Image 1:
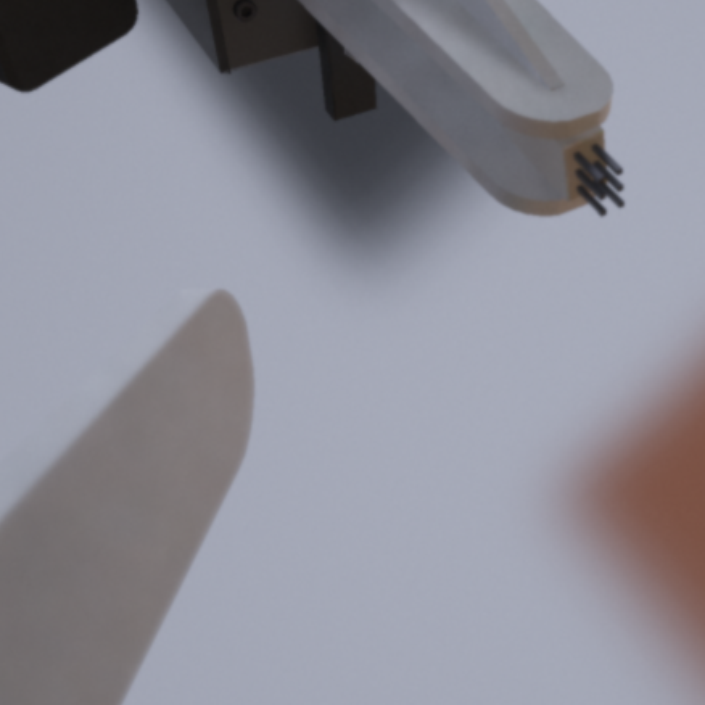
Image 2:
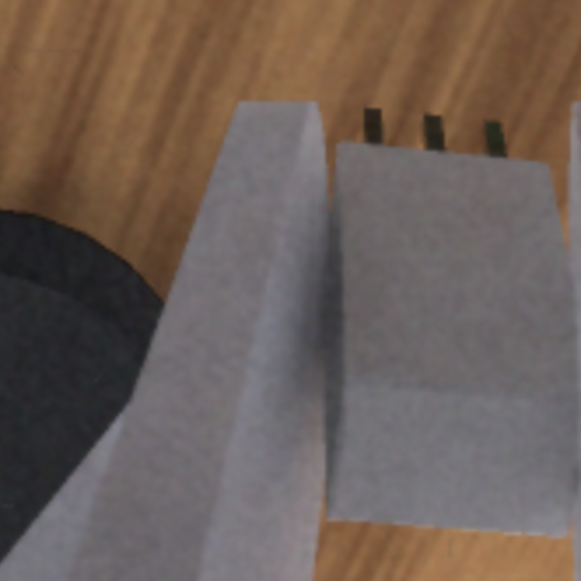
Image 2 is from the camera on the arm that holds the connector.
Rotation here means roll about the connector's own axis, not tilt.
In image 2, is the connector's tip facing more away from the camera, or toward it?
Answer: Away

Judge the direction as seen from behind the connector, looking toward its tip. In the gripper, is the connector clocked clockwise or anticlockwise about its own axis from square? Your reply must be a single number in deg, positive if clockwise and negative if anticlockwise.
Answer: 9
